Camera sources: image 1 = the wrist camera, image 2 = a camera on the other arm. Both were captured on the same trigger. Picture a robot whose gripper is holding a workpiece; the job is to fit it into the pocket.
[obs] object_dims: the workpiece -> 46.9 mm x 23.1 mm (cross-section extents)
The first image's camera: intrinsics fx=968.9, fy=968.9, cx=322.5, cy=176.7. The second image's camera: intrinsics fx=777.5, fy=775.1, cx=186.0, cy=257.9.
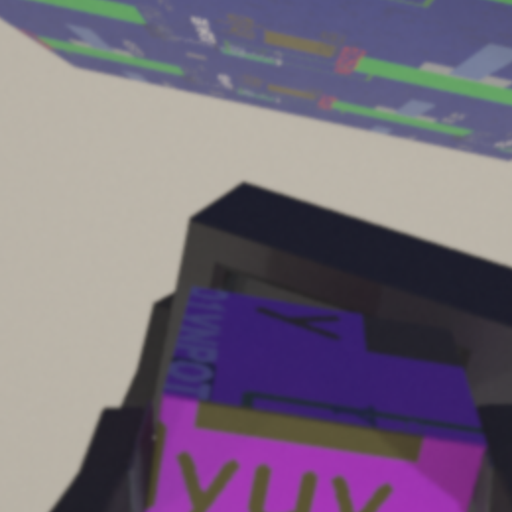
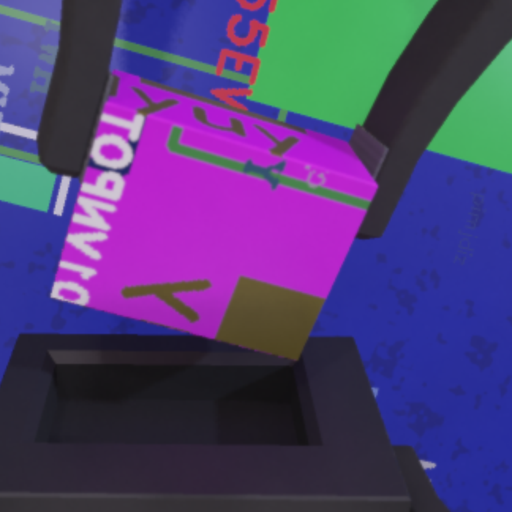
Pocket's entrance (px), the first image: (322, 370)
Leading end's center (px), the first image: (311, 364)
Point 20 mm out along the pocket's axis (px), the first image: (291, 416)
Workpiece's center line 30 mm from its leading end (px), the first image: (311, 460)
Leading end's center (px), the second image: (175, 299)
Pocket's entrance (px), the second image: (172, 393)
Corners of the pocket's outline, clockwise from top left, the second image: (55, 355), (293, 357), (310, 438), (32, 435)
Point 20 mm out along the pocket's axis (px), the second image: (173, 304)
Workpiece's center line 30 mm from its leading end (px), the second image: (226, 160)
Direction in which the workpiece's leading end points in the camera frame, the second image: [-0.31, 0.86, 0.42]
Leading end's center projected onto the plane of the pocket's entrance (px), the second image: (175, 367)
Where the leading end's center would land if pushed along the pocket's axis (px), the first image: (334, 330)

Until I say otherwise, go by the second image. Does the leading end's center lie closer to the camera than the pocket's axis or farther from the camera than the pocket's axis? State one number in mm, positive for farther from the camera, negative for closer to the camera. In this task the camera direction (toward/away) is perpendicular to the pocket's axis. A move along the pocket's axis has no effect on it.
9.0

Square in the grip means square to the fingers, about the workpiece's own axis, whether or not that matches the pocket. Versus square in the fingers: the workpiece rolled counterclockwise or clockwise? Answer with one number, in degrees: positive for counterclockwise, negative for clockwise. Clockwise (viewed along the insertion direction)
-11

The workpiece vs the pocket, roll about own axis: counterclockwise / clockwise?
Counterclockwise

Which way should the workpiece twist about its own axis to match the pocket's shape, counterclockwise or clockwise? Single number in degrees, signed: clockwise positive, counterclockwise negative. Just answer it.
2
